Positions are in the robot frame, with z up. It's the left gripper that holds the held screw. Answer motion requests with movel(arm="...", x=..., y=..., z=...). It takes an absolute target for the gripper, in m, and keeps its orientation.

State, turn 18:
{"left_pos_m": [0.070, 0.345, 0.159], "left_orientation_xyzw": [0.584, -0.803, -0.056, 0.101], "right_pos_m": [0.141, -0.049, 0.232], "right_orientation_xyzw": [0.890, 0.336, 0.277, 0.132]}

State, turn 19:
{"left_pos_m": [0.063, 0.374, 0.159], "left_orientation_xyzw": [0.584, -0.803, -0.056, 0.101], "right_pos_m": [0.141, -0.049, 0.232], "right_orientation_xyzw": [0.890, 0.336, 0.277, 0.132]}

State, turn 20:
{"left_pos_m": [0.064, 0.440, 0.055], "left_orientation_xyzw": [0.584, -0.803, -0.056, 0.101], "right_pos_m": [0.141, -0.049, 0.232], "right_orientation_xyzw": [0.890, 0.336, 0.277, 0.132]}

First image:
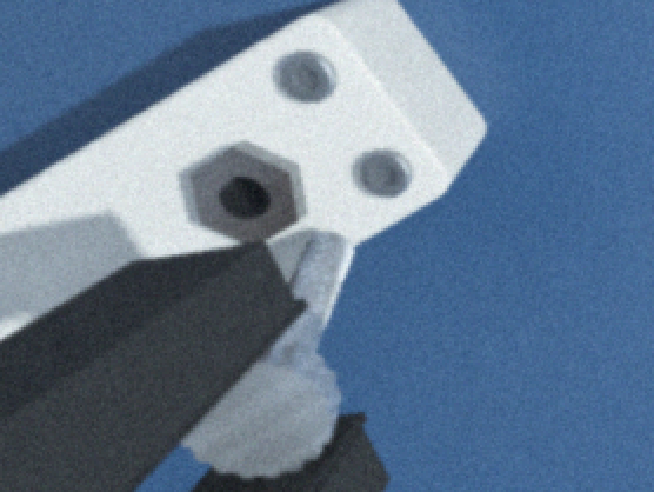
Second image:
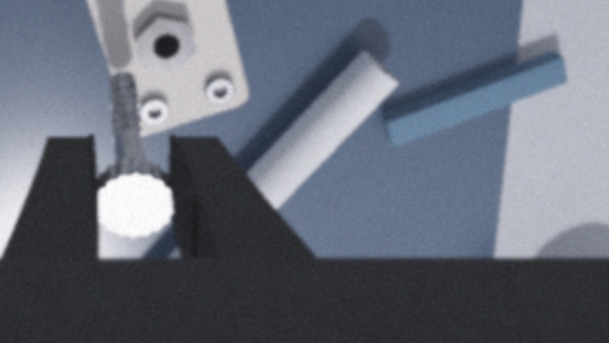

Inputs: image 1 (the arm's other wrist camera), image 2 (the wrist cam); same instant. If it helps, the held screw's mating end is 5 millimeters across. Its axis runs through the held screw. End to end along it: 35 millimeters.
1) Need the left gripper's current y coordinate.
0.440
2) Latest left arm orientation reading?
[0.584, -0.803, -0.056, 0.101]
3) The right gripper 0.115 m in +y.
movel(arm="right", x=0.141, y=0.066, z=0.232)
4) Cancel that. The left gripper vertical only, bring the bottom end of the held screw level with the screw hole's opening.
movel(arm="left", x=0.064, y=0.440, z=0.055)
